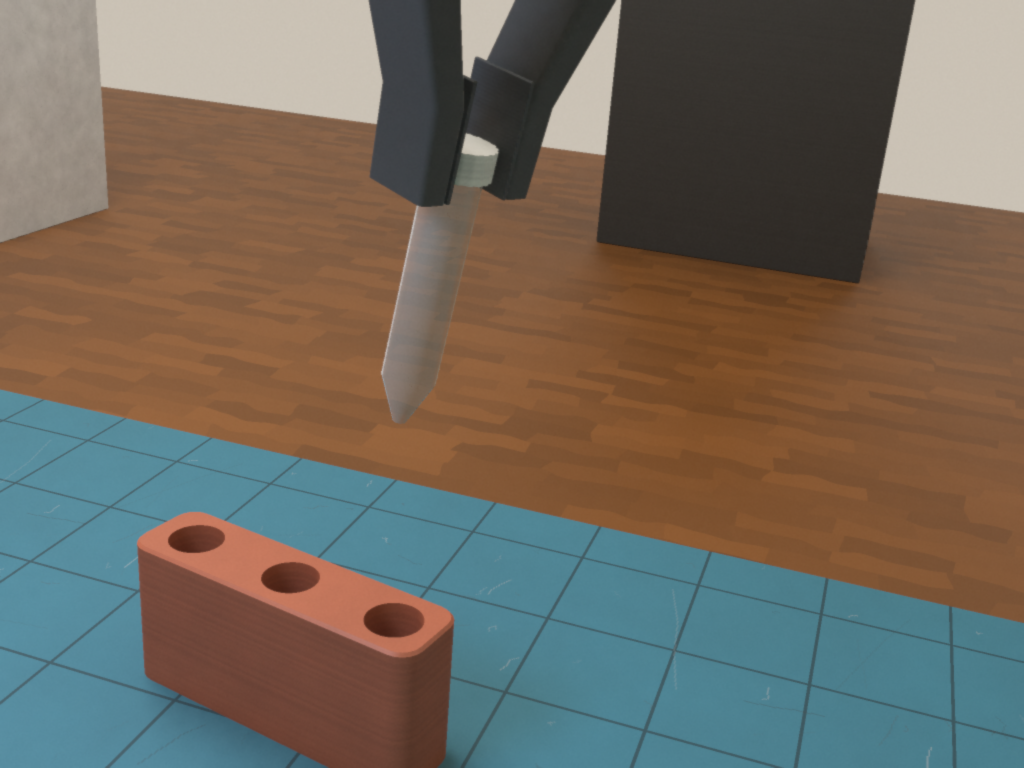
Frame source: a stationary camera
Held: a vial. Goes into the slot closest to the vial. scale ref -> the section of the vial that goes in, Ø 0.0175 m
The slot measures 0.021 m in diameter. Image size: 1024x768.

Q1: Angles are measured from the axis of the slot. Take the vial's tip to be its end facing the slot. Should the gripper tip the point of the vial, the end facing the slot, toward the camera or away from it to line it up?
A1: Toward the camera
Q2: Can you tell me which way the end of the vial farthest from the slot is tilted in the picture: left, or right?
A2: Right
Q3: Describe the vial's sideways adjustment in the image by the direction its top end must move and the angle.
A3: Left, 9°
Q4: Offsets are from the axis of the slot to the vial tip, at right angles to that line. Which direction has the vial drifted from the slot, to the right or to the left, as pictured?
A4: It has drifted to the left.
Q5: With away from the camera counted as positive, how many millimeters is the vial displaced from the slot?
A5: 2.1 mm
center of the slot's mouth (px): [394, 619]
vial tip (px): [399, 420]
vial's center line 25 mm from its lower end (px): [414, 351]
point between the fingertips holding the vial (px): [449, 187]
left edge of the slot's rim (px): [363, 619]
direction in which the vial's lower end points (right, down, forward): [-0.23, 0.87, 0.44]
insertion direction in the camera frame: [-0.07, 0.92, 0.38]
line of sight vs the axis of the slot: 56 deg
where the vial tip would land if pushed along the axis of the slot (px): [391, 616]
